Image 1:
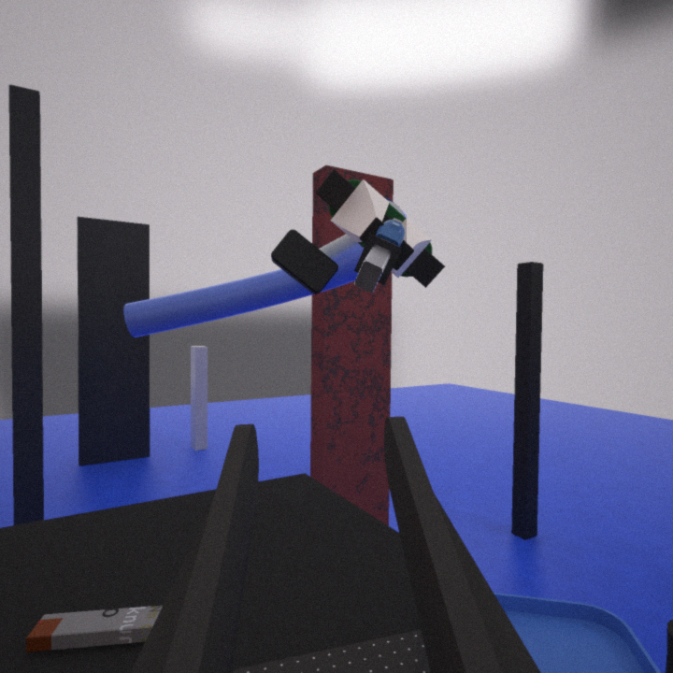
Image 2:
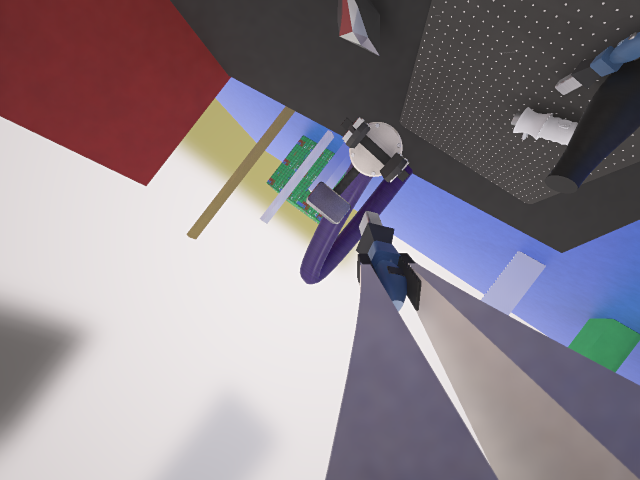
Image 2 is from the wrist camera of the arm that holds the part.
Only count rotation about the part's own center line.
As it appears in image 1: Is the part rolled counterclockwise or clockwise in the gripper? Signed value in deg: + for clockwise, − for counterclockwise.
-17
